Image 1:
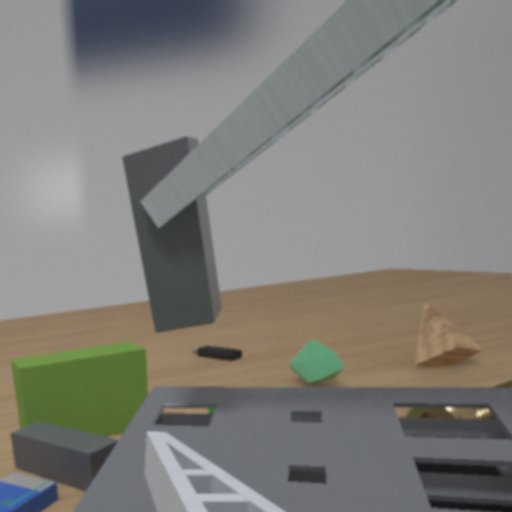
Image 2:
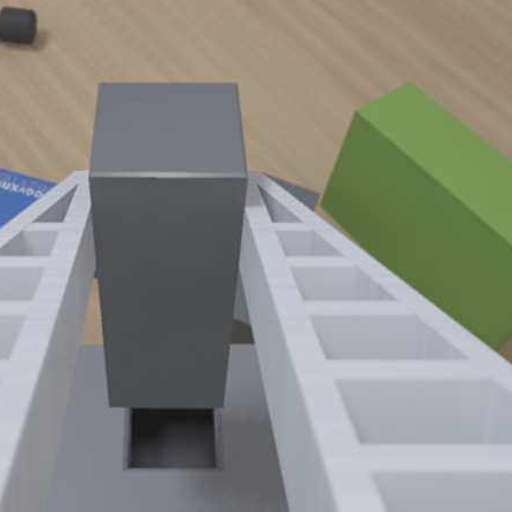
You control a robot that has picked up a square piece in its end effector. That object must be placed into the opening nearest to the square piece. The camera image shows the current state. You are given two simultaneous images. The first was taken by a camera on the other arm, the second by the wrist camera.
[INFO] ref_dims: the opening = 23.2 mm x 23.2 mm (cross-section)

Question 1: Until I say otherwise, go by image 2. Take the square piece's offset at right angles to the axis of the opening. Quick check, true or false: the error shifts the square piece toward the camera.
True
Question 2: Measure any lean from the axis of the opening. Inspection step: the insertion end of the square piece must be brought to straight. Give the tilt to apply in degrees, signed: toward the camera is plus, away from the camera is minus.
-8°
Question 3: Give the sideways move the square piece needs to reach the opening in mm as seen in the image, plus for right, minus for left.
+1.7 mm
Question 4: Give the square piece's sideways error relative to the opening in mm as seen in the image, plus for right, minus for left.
-1.7 mm
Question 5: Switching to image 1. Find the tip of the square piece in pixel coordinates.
(189, 321)
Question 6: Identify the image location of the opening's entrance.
(185, 414)
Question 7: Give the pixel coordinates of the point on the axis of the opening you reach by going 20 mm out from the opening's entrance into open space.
(183, 370)
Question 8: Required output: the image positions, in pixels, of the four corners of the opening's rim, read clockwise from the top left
(164, 403), (215, 404), (208, 425), (153, 424)
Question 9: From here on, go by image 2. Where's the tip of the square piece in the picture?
(166, 360)
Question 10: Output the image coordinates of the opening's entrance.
(173, 421)
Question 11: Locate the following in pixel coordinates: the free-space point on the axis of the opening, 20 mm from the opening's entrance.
(173, 388)
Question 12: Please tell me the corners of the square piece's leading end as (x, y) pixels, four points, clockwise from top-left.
(116, 318), (215, 319), (220, 407), (111, 406)
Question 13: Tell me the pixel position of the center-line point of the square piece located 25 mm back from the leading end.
(166, 285)
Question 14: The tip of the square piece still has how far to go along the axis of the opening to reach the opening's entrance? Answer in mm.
41.2 mm
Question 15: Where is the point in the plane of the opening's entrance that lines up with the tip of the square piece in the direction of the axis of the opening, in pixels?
(166, 434)
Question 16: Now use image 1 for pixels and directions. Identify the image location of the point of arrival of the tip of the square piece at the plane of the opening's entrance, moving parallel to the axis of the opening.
(192, 415)
